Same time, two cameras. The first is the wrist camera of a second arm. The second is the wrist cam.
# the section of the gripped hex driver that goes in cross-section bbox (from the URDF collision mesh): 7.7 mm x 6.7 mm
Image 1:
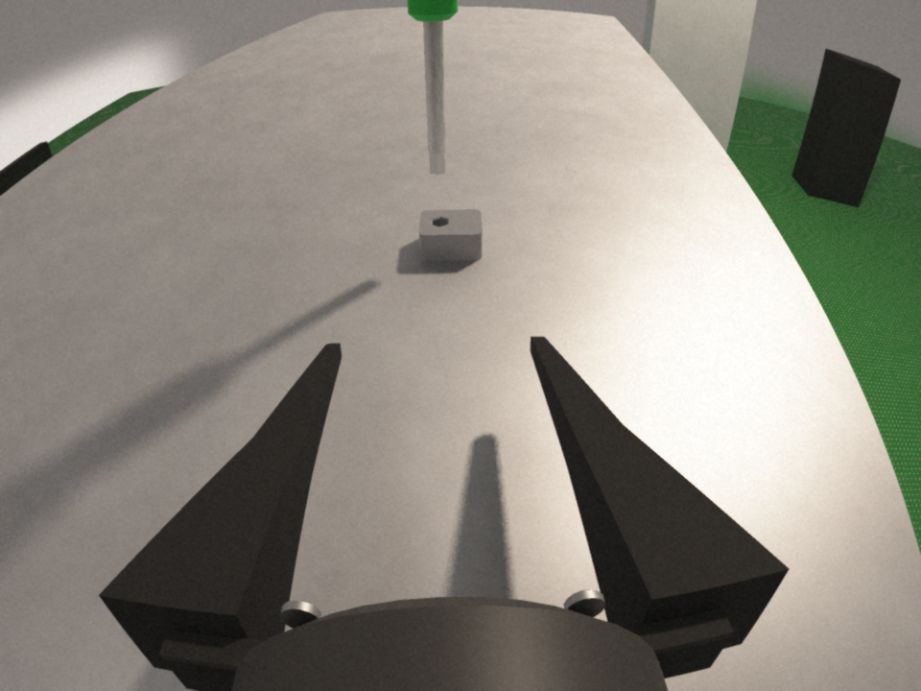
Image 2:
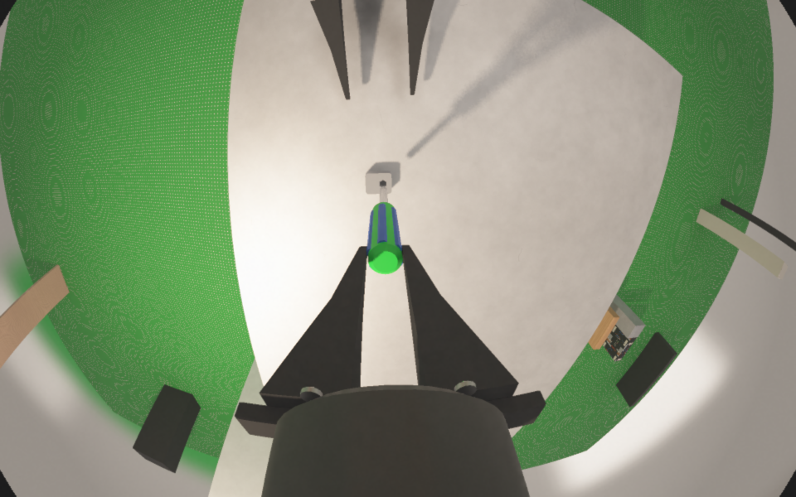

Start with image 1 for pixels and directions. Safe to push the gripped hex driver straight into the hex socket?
Yes. It's lined up and straight, so guide it straight in.
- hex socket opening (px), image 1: [439, 221]
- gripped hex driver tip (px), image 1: [437, 171]
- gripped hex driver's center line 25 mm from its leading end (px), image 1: [436, 119]
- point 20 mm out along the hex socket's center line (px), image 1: [438, 183]
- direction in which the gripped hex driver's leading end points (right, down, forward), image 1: [0.01, 0.73, 0.69]
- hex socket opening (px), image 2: [383, 183]
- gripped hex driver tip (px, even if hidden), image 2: [383, 189]
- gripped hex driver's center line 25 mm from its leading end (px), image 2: [383, 196]
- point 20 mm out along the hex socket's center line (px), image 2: [383, 188]
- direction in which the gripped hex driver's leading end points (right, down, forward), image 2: [-0.05, -0.46, 0.89]
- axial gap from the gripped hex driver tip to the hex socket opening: 25.7 mm
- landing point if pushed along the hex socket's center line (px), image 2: [383, 183]
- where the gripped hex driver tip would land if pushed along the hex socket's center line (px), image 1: [439, 221]
